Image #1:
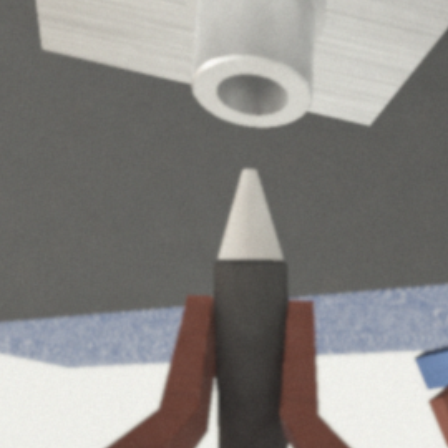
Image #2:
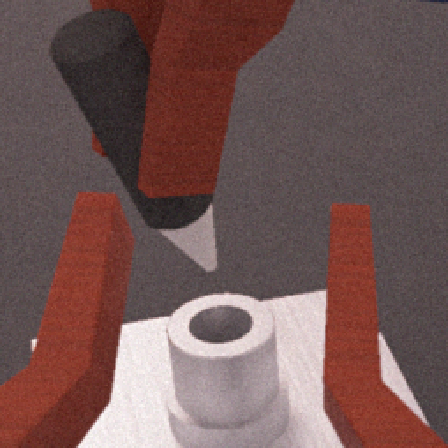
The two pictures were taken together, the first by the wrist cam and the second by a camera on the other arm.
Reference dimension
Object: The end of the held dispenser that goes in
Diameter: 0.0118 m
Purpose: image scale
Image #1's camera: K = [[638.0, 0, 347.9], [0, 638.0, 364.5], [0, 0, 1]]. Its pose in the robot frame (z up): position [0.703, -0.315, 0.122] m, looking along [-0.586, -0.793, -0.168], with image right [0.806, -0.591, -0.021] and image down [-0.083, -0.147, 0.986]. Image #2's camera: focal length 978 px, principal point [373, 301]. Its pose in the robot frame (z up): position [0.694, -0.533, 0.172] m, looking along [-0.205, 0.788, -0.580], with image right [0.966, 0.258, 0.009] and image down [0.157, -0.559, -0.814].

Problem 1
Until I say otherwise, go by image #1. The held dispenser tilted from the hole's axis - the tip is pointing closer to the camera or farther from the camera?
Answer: closer

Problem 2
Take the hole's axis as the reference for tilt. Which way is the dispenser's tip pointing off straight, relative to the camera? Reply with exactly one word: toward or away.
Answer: toward

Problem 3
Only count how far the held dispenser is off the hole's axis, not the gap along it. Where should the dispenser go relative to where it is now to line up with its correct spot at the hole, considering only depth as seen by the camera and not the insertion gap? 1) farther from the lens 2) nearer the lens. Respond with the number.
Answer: 2

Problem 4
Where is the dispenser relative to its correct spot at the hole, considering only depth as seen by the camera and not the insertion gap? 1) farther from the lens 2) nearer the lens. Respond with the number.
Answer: 1
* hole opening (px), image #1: [252, 95]
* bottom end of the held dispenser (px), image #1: [249, 170]
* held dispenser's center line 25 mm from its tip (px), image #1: [251, 309]
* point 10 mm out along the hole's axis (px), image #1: [250, 147]
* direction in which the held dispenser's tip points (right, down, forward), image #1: [0.01, -0.99, -0.16]
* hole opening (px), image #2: [220, 324]
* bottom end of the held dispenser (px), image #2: [211, 266]
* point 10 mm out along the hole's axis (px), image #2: [216, 282]
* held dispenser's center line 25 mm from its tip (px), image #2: [159, 168]
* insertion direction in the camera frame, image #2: [-0.01, 0.81, 0.58]
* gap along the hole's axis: 14.1 mm
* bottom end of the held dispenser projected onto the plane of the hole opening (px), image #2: [217, 325]
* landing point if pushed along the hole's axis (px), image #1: [253, 98]

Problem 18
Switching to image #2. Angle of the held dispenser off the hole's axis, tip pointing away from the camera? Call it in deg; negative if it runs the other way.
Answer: 10

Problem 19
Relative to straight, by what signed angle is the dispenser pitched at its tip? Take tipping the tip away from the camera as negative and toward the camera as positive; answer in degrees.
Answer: -10°
